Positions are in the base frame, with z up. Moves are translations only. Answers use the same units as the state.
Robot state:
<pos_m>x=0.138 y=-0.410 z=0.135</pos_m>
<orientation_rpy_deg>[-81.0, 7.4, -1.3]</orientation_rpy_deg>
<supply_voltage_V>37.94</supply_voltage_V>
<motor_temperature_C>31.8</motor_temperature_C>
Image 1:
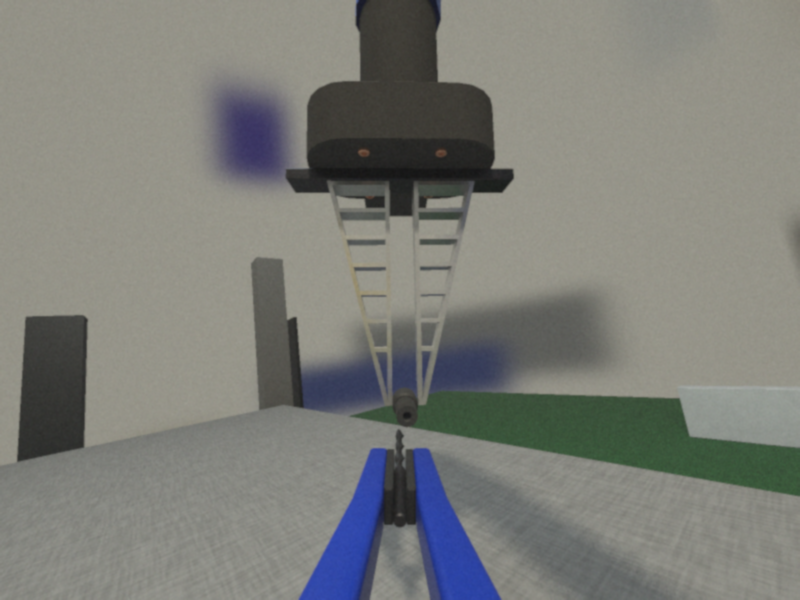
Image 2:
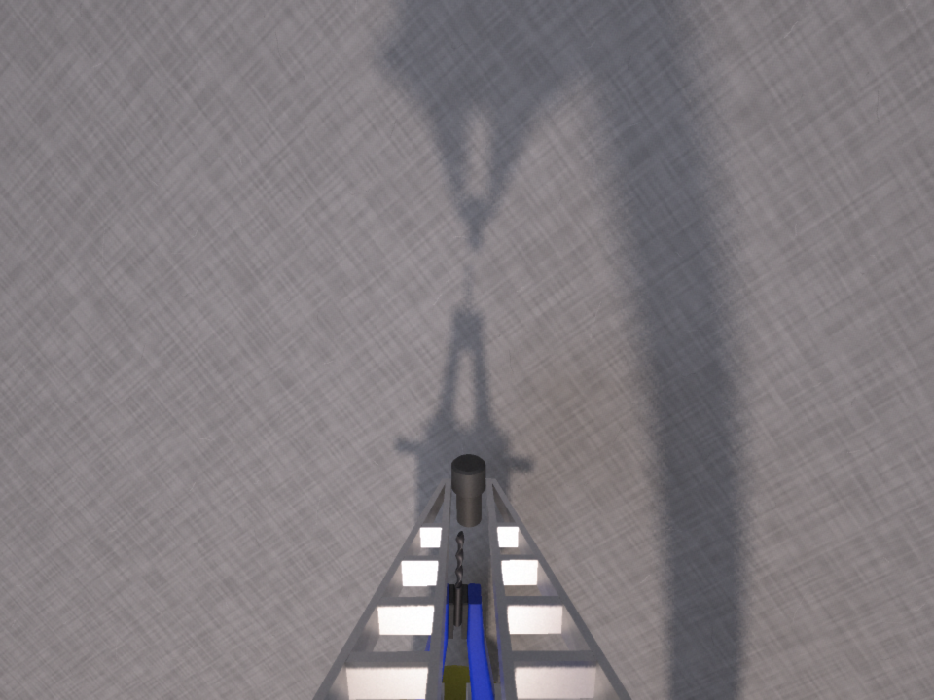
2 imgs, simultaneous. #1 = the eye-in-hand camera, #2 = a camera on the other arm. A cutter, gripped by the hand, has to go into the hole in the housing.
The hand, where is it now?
x=0.138 y=-0.410 z=0.135

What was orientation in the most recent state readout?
[-81.0, 7.4, -1.3]

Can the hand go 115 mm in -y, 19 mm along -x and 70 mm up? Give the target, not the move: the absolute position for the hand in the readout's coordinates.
x=0.119 y=-0.525 z=0.205
